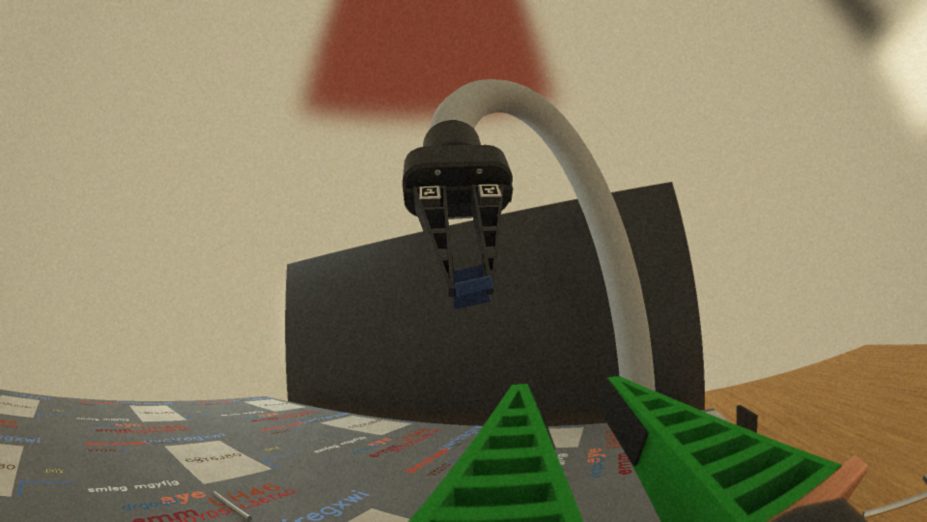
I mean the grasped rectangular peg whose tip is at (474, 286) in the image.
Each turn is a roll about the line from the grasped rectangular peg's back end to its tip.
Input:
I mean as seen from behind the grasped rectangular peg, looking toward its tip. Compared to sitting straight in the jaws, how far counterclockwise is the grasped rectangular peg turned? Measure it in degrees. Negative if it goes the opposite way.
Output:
-9

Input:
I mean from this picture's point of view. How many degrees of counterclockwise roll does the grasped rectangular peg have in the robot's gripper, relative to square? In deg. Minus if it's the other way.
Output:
9
